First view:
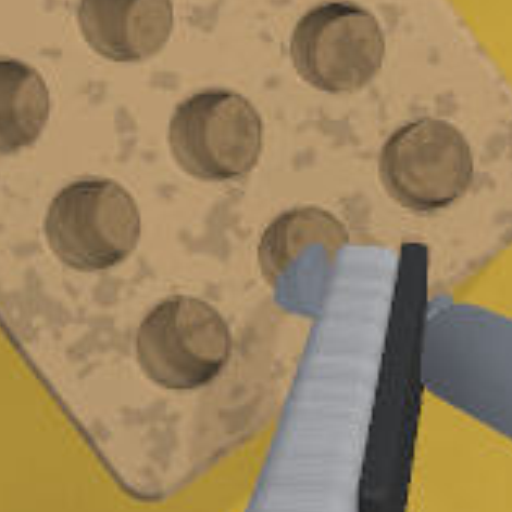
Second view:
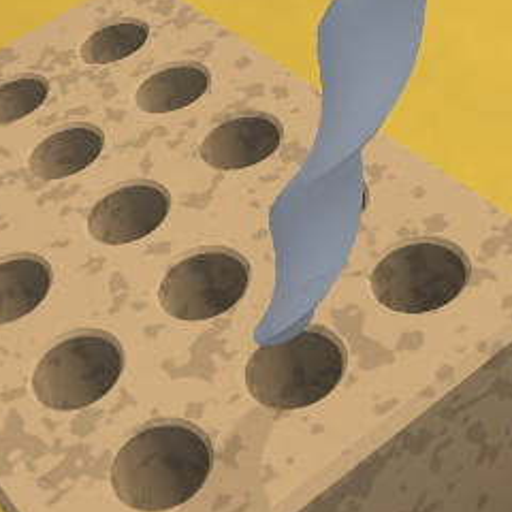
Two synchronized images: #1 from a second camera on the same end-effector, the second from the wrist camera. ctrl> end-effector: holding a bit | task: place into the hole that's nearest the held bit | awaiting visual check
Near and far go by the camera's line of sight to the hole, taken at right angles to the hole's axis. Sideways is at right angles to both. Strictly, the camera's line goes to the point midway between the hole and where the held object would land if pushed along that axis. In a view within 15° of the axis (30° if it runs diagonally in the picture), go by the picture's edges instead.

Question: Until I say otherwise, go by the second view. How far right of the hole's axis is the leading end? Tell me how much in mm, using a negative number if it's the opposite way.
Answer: 0.7
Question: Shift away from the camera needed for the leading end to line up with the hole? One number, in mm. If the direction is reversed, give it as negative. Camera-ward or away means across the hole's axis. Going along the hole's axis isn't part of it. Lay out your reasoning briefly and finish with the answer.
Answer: Leading end at (284, 322), hole at (292, 365)
Gap along the axis ≈ 8.5 mm
Pushed straight in, it lands at (301, 374)
Its miss has a component of 12.2 px toward the camera
Scale that way ≈ 7.02 px/mm
Offset = 12.2 / 7.02 = 1.7 mm
So: 1.7
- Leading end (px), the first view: (300, 275)
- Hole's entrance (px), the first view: (301, 255)
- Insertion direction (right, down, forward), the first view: [-0.06, 0.03, 1.00]
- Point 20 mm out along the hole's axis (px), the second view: (248, 232)
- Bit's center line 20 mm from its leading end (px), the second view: (325, 181)
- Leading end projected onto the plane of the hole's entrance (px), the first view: (310, 268)
